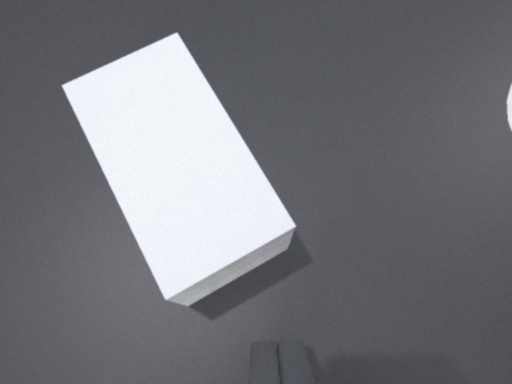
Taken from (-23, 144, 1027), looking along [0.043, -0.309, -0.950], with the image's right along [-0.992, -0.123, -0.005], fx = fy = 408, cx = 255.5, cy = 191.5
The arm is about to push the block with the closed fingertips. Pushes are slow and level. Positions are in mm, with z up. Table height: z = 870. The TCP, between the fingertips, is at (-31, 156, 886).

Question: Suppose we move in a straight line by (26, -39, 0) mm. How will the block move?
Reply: It slides along with almost no turn.

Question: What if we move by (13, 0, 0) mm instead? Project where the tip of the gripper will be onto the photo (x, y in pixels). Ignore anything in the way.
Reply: (237, 364)
